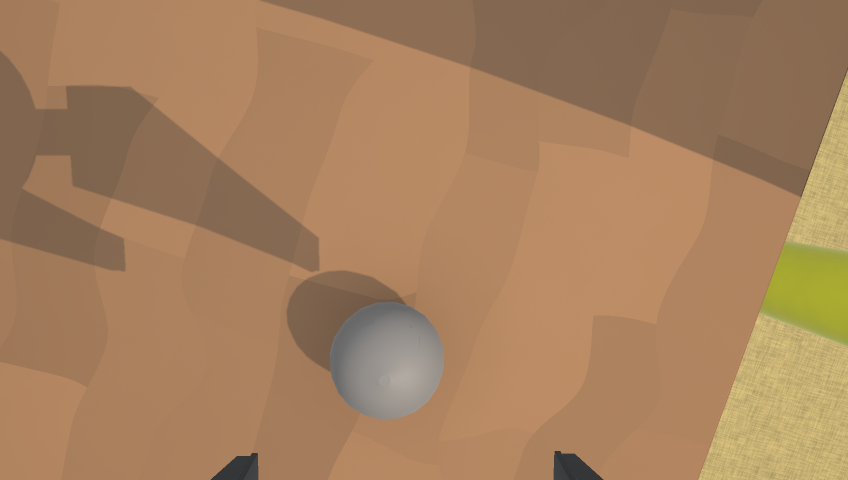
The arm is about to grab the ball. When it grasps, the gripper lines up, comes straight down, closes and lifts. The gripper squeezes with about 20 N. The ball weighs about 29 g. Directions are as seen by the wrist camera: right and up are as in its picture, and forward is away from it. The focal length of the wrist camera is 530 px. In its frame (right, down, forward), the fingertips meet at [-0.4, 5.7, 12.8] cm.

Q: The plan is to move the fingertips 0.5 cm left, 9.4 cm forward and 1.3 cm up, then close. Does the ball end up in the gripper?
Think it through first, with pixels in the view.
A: Open fingertips: [317, 345] and [486, 345]
Their height above the table: 1.2 cm
Way in: clear.
The fingers overlap it by 3.4 cm from their tips.
Width at the pads: 4.5 cm
Once gripped, the pads press on it head-on.
Weight: about 29 g
Center of mass: [387, 359], 0.2 cm horizontally from the middle of where it's gripped
The pads can hold that.
Answer: Yes

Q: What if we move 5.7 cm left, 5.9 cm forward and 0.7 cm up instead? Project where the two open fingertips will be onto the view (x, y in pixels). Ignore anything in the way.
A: [148, 382] and [351, 381]

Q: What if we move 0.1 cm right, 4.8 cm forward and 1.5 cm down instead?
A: [305, 457] and [519, 455]

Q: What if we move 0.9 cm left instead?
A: [223, 477] and [517, 475]

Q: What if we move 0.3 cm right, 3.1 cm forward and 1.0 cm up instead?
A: [302, 397] and [538, 396]

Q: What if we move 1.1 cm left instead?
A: [211, 477] and [505, 475]

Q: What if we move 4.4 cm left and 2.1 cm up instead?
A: [74, 390] and [371, 389]
